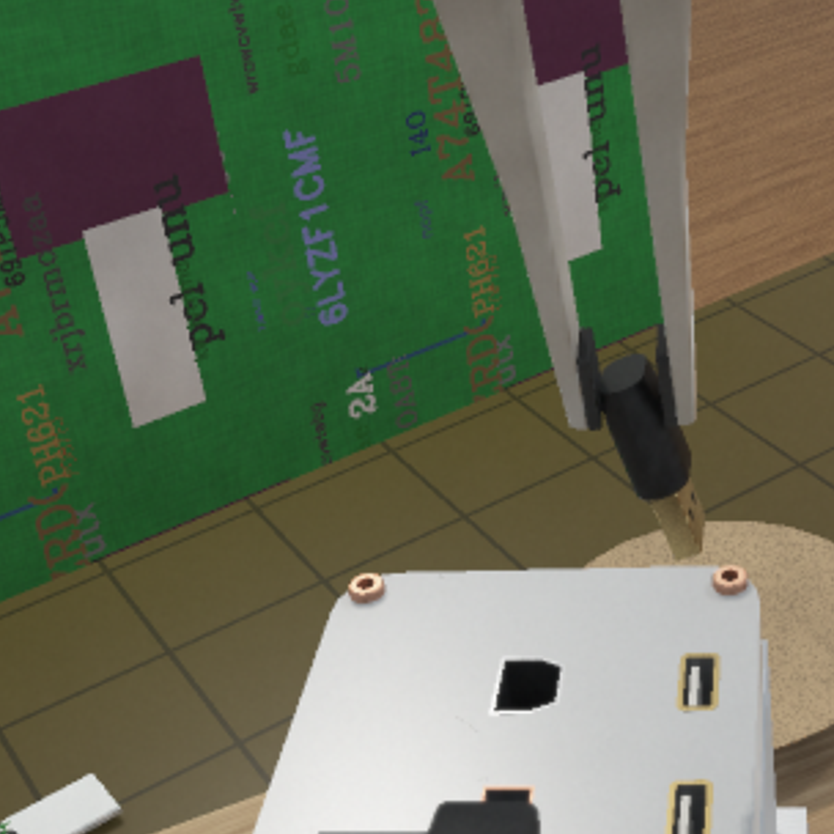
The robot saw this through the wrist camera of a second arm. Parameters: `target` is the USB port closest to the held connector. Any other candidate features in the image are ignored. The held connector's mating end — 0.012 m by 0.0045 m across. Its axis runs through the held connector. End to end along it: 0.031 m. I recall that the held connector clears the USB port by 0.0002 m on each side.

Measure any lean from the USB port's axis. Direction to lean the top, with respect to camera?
Toward the camera.
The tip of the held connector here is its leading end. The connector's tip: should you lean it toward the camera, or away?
away
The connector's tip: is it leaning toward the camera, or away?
toward
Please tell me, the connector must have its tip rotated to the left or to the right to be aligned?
To the left.
